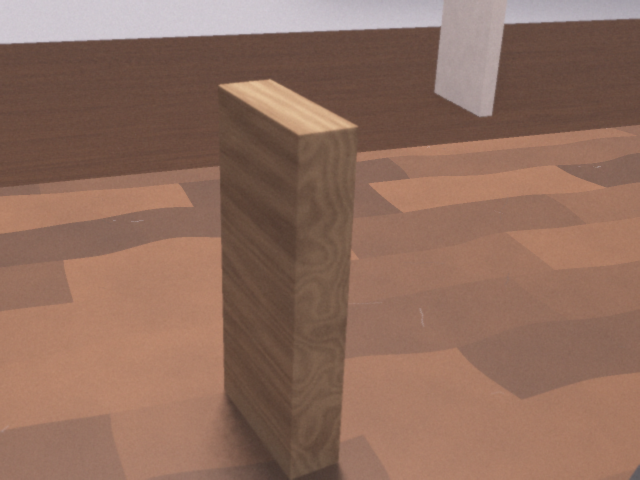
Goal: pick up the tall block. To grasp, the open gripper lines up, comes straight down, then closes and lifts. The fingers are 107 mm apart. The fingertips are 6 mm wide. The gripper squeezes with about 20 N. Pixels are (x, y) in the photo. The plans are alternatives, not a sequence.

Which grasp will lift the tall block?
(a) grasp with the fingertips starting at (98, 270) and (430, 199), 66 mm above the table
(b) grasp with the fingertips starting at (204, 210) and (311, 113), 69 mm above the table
(a)
